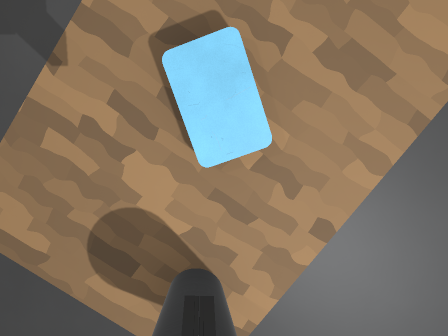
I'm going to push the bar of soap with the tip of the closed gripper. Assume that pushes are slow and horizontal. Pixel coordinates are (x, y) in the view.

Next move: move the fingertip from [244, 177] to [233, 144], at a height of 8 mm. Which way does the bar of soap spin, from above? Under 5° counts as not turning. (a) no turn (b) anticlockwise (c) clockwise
a
